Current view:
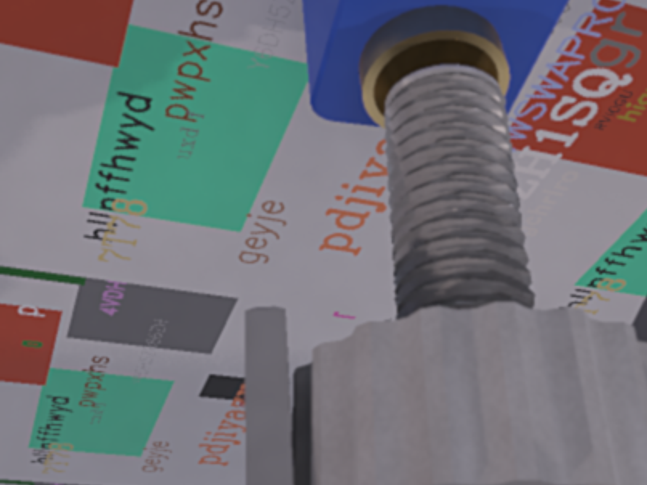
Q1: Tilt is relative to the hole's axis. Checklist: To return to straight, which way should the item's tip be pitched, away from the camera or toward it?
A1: The tip should be pitched 5° away from the camera.

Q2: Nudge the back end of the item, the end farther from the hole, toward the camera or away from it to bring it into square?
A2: Toward the camera

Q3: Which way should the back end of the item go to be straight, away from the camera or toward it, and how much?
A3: Toward the camera, 5 degrees.

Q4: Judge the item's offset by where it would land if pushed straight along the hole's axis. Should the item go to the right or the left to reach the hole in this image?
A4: The left

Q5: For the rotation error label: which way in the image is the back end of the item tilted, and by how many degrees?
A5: Left, 5°

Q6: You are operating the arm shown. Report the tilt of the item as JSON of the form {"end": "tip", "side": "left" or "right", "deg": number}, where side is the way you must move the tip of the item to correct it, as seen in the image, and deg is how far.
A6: {"end": "tip", "side": "left", "deg": 5}

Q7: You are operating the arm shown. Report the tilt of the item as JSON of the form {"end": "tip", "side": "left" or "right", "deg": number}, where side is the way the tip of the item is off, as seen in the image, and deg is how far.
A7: {"end": "tip", "side": "right", "deg": 5}
